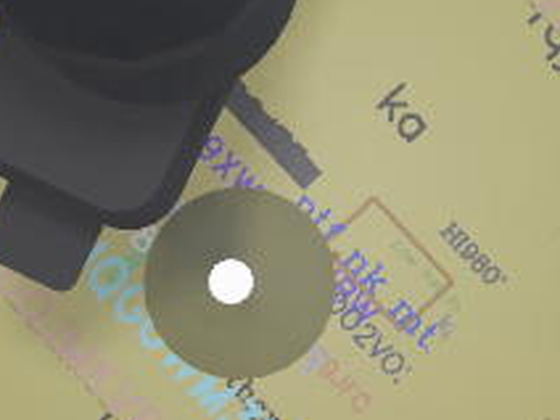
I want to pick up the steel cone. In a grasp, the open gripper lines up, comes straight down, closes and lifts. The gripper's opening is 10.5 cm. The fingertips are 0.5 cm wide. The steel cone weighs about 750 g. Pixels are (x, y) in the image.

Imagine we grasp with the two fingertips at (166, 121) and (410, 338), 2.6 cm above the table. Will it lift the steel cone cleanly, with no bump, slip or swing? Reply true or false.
false
